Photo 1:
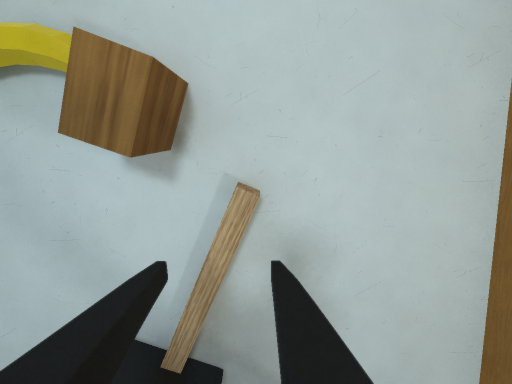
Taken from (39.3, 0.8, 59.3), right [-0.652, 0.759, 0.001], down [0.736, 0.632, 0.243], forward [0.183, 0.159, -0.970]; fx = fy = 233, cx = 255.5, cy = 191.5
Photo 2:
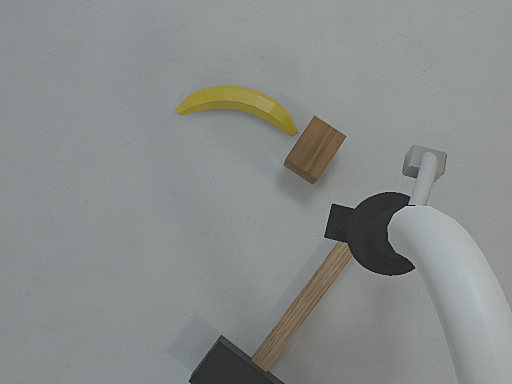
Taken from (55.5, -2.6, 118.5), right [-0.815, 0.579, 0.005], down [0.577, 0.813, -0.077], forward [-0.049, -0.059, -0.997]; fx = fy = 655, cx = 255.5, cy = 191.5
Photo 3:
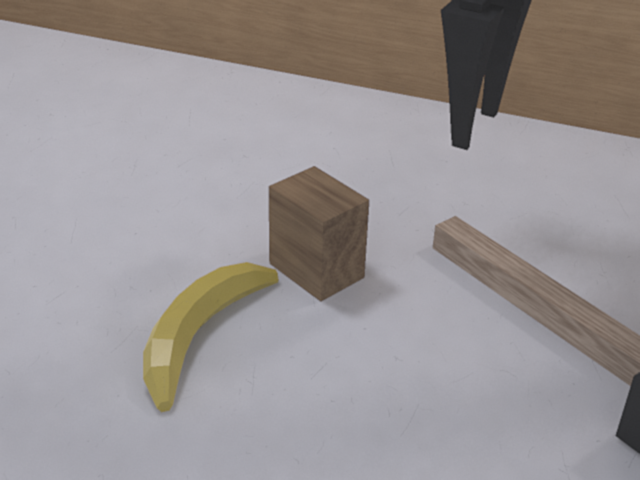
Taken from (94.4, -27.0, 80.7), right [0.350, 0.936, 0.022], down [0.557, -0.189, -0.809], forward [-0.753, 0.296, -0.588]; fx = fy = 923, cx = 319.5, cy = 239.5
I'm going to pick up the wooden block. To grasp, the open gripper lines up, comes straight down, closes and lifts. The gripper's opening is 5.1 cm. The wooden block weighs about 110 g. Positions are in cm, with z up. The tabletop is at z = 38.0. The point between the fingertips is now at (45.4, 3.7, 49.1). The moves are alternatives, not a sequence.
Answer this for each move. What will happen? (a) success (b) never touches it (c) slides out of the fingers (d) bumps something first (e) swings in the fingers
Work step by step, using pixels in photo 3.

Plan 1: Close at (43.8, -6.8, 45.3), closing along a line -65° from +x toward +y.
Open fingertips: (299, 205) and (350, 178)
Their height above the table: 7.3 cm
Way in: clear.
Between the pads: nothing. They close 0.3 cm short of it.
Answer: b

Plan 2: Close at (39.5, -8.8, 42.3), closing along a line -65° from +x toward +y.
Open fingertips: (253, 213) and (303, 187)
Their height above the table: 4.3 cm
Way in: clear.
Between the pads: nothing. They close 0.6 cm to the side of it.
Answer: b
